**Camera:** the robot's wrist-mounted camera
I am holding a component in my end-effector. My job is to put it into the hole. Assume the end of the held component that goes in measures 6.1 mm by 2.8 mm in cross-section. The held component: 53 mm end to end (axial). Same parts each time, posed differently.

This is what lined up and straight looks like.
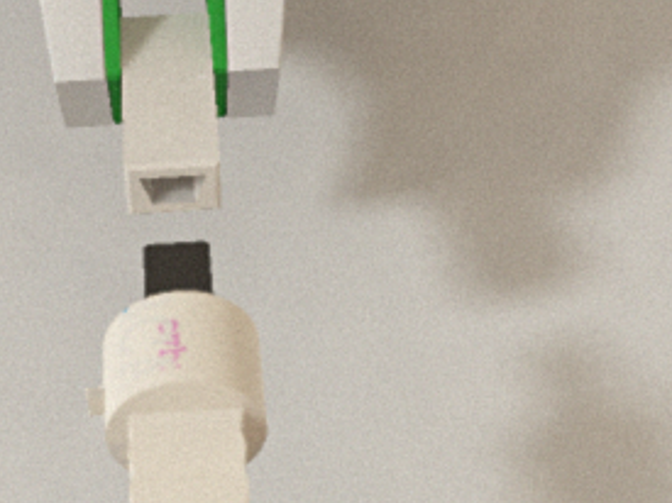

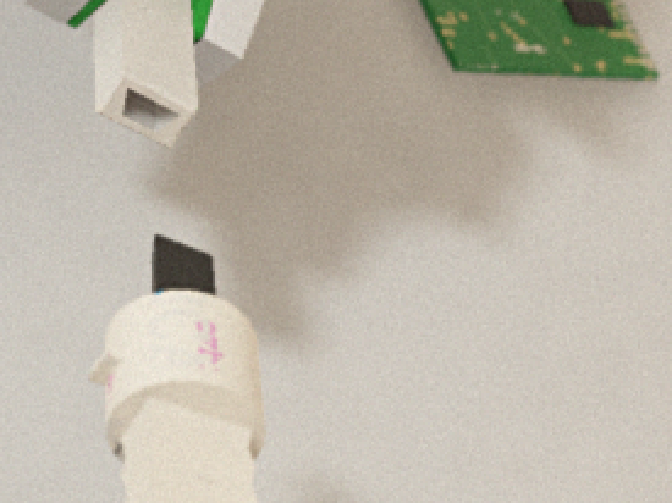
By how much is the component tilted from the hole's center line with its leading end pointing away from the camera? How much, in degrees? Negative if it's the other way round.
0
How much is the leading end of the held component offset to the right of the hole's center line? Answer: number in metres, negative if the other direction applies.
0.0023
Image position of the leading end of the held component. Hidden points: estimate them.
(176, 252)
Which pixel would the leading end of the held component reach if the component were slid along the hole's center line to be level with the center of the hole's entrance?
(167, 85)

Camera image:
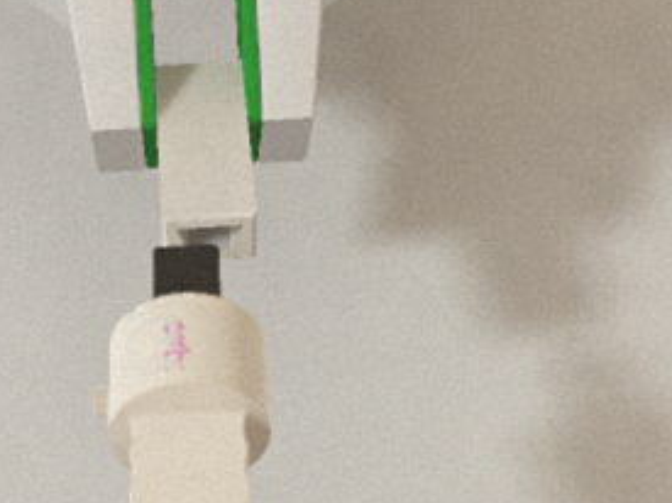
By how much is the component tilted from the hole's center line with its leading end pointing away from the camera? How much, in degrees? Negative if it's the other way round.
1
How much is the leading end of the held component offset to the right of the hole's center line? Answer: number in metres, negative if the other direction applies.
-0.0023
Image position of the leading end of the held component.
(186, 255)
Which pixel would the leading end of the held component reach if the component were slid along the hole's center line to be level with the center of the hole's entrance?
(183, 211)

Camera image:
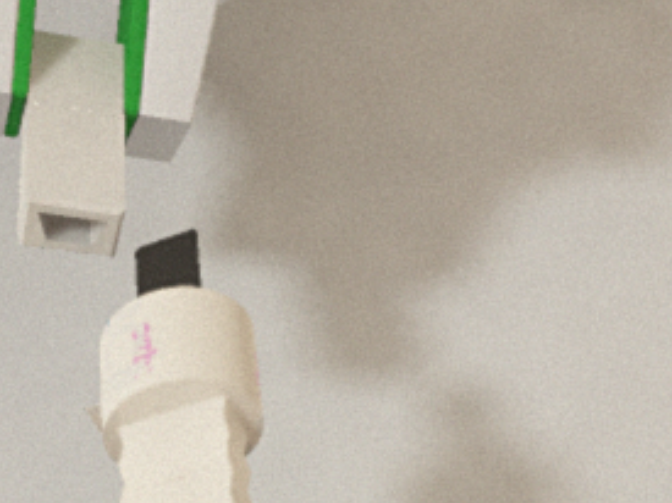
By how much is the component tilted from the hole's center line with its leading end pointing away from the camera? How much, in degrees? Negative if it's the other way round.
1
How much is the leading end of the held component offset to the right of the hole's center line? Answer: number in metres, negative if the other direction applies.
0.0091
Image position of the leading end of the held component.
(171, 247)
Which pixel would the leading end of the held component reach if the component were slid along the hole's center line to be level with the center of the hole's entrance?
(171, 244)
